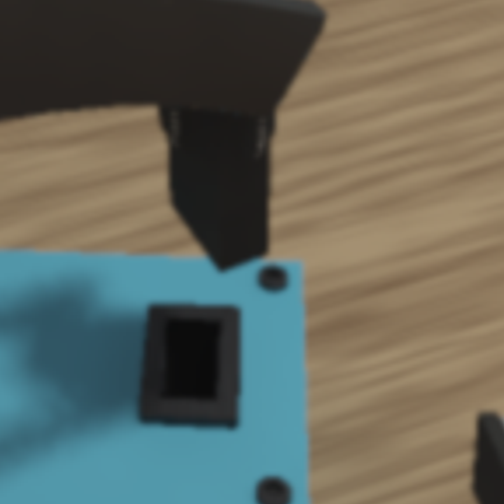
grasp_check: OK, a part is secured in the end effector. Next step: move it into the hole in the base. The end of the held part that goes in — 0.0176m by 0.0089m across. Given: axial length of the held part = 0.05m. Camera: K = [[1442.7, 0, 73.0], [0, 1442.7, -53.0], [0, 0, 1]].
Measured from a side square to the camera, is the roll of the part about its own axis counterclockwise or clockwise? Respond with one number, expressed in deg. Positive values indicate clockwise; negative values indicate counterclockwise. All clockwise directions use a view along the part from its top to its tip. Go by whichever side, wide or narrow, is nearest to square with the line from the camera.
-28
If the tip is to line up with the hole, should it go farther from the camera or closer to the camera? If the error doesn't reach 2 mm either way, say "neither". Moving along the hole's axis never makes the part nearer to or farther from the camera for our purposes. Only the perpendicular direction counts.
neither
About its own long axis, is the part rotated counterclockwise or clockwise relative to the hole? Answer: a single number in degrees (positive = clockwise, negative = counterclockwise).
-30
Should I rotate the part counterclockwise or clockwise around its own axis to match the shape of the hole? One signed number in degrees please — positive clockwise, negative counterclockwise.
30
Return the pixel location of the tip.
(218, 231)
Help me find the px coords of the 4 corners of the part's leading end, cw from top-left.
(171, 207), (216, 190), (266, 256), (219, 274)
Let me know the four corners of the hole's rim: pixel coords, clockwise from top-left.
(167, 316), (220, 318), (217, 399), (161, 396)
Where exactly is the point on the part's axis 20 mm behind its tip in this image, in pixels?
(217, 138)
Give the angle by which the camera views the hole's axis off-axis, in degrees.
42 degrees
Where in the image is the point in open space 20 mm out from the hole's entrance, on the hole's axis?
(189, 272)
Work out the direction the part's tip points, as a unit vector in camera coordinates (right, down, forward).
[0.06, 0.83, 0.56]
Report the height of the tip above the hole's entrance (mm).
28.5 mm
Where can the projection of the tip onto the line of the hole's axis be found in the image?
(189, 234)
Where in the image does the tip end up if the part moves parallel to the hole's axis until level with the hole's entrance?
(219, 353)
